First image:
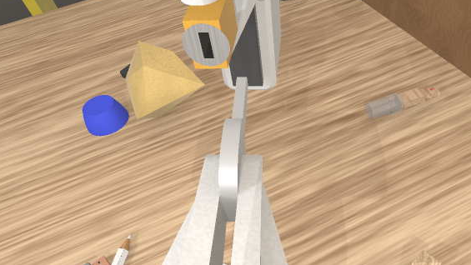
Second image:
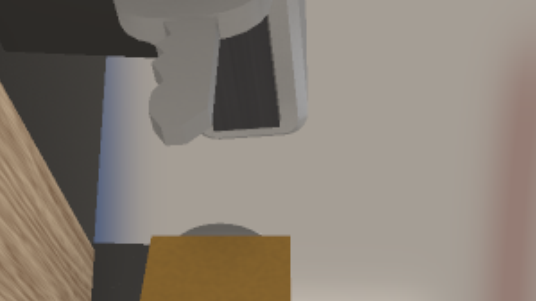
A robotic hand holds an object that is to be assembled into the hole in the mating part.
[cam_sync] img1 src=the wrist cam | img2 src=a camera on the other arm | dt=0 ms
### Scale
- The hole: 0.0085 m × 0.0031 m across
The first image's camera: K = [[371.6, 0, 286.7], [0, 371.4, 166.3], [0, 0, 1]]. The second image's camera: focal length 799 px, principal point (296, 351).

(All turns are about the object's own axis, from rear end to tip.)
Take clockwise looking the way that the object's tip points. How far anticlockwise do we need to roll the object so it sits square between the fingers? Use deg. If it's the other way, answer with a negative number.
0.0

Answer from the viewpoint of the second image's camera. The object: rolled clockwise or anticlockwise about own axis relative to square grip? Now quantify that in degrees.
0.0 deg
